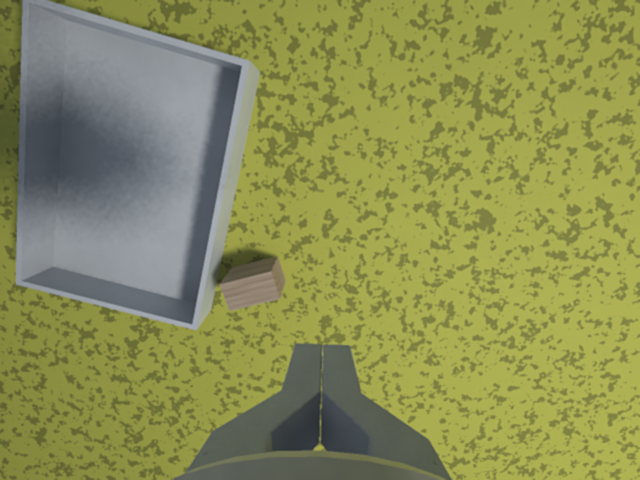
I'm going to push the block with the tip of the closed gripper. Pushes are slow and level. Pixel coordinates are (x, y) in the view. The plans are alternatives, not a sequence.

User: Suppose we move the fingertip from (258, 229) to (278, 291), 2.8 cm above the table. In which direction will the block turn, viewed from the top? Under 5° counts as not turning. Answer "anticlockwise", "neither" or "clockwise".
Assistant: clockwise

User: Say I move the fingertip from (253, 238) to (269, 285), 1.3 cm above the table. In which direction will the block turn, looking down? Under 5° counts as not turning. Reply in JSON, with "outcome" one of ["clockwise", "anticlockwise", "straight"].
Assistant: {"outcome": "clockwise"}
